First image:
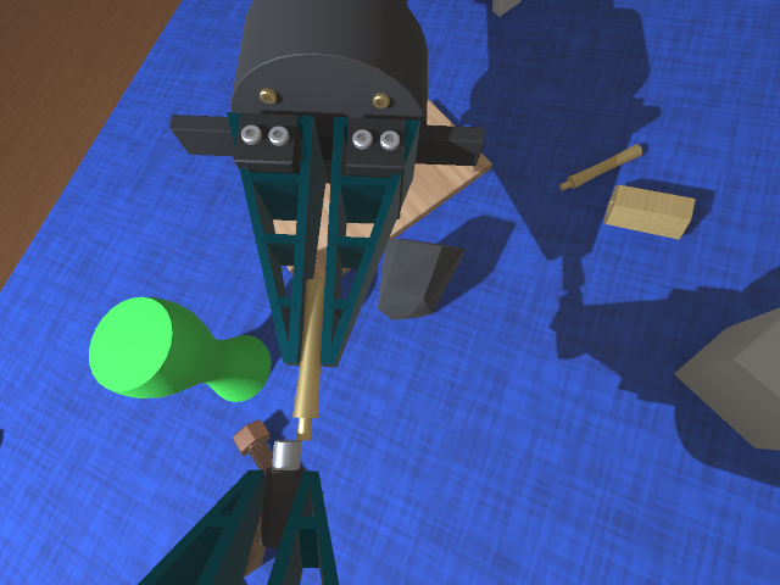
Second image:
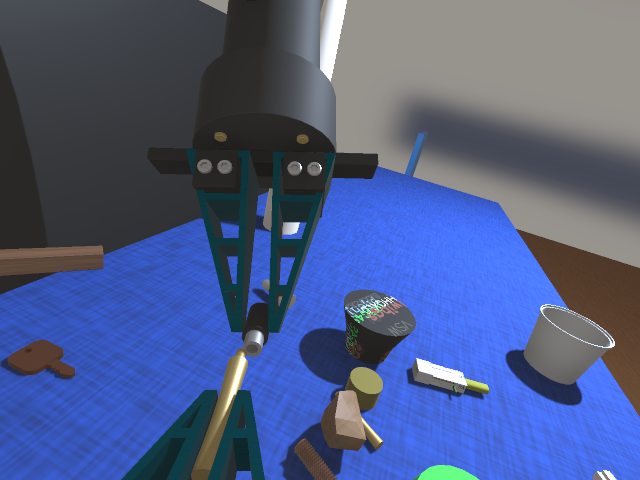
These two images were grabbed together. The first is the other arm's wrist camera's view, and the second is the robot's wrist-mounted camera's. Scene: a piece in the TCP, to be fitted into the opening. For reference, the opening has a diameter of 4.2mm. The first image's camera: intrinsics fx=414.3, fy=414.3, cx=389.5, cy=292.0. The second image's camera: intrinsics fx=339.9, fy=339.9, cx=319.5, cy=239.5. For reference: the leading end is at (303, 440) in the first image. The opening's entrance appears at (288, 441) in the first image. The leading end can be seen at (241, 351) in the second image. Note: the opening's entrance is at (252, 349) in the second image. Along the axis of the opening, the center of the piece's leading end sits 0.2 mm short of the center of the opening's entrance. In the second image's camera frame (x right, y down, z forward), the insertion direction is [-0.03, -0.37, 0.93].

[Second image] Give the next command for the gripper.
Swing the piece's rear end 2 deg toward the camera, pivoting on its leading end. Shift the piece 3.5 mm right and 2.1 mm toward the camera. Then slide it straight in.
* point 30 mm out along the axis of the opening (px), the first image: (296, 330)
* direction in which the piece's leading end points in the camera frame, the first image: [-0.04, 0.96, -0.29]
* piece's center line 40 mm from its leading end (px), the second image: (210, 458)
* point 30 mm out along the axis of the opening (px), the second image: (235, 418)
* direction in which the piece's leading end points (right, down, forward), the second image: [-0.01, -0.40, 0.92]
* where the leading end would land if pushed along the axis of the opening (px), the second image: (241, 351)
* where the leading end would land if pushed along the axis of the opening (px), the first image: (303, 440)
